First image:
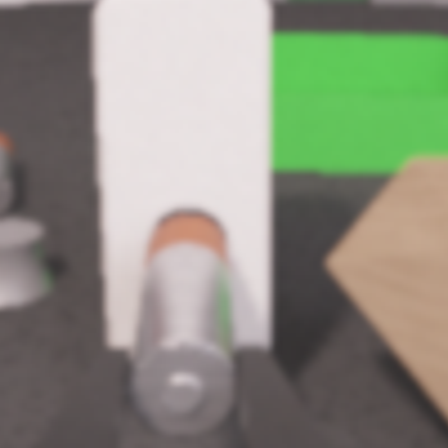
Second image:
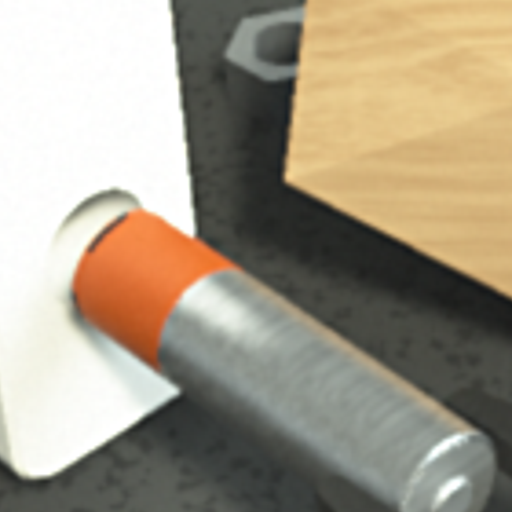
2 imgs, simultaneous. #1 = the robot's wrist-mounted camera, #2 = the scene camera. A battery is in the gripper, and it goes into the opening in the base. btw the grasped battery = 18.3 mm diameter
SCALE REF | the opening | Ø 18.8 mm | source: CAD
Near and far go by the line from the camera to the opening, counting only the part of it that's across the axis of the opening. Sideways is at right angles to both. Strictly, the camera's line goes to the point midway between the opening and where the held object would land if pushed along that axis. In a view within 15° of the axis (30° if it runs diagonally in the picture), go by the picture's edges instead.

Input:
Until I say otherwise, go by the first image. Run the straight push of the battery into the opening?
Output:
Yes. It's lined up and straight, so push it straight in.
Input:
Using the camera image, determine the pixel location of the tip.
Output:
(187, 254)
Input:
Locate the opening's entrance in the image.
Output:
(188, 244)
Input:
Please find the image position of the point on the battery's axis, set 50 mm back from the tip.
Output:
(184, 352)
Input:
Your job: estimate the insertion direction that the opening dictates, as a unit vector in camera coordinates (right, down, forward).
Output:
[-0.02, -0.37, 0.93]
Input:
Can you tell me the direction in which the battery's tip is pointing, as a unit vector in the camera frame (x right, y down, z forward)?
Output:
[-0.02, -0.37, 0.93]
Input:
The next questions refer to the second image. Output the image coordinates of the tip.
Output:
(120, 266)
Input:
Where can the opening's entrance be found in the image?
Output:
(95, 247)
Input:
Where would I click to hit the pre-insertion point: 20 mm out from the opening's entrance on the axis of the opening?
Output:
(187, 311)
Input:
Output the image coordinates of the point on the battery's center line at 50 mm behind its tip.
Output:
(366, 440)
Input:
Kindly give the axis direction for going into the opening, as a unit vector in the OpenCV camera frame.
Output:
[-0.62, -0.45, 0.64]
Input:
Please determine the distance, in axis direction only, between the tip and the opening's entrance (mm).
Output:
5.8 mm
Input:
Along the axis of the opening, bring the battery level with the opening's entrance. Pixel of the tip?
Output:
(94, 248)
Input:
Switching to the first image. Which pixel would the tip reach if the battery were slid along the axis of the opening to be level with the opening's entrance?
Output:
(187, 245)
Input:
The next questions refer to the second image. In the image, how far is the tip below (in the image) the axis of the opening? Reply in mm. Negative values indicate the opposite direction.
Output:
0.2
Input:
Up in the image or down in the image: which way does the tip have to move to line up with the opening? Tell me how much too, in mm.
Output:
up, 0.2 mm
